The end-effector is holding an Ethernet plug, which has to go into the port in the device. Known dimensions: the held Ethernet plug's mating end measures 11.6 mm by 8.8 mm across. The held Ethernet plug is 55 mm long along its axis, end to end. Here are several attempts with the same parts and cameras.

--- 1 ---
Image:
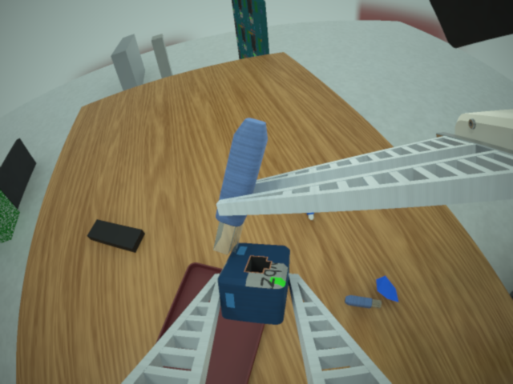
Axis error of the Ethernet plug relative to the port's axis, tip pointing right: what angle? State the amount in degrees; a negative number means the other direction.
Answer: -15
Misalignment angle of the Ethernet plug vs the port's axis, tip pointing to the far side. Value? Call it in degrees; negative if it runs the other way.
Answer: 7
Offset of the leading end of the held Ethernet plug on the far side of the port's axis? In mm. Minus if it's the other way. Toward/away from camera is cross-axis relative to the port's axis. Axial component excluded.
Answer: 10.3
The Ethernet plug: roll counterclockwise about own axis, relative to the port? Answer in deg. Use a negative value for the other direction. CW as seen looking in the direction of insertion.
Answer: 0

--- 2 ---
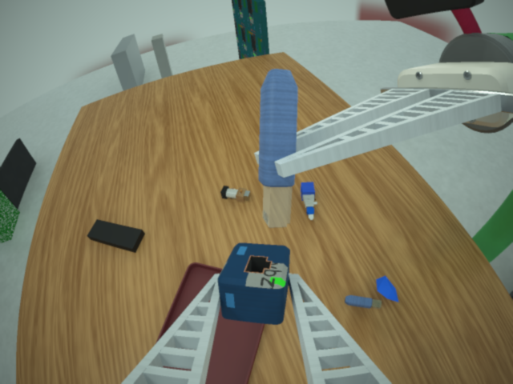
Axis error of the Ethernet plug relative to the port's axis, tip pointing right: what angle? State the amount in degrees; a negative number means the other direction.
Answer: -2
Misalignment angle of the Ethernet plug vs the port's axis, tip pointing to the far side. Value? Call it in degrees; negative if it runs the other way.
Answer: -5
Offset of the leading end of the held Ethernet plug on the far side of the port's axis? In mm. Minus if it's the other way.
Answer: -1.3
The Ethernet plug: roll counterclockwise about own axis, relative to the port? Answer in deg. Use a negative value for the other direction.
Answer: 20

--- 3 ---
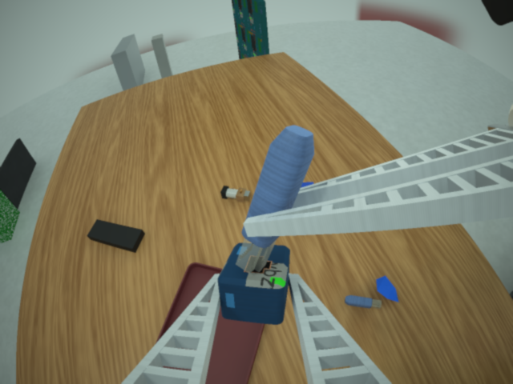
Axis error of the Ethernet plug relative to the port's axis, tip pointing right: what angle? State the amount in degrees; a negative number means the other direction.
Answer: -16
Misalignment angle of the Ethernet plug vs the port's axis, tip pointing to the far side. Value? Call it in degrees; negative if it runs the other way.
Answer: 14
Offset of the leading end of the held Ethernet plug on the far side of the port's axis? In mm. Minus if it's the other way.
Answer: -3.1
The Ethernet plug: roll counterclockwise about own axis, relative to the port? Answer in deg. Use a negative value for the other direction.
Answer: -20

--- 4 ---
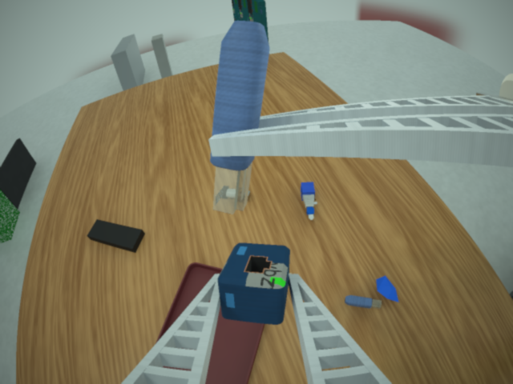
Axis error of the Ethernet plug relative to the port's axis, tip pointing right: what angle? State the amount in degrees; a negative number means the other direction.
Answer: -8
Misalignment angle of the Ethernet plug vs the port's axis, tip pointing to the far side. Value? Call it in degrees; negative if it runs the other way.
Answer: 10
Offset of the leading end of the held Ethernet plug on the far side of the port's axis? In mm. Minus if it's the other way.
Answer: -11.5
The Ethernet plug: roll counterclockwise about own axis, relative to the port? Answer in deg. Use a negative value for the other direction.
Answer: -2

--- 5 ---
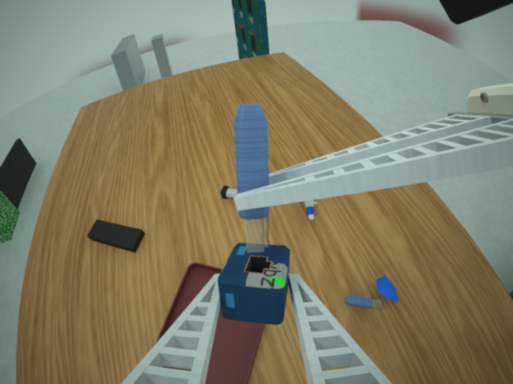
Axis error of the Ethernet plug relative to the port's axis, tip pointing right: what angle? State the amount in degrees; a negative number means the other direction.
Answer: 1
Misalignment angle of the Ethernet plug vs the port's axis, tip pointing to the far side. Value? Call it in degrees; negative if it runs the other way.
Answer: 2
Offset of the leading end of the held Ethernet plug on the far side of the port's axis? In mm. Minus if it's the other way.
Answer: 2.5
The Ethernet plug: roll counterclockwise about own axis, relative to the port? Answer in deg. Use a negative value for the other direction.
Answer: 15

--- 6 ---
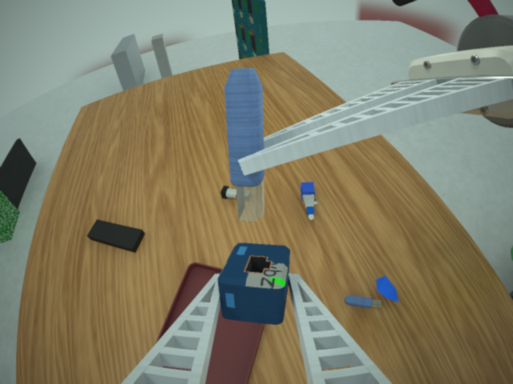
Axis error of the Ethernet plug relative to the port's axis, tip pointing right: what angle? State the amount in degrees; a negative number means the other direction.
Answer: 1
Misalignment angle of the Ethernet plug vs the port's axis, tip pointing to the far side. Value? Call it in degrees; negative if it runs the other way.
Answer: 7
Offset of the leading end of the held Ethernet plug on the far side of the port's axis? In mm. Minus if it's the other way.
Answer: 5.0
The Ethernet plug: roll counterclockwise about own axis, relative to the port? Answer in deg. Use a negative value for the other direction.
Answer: 0
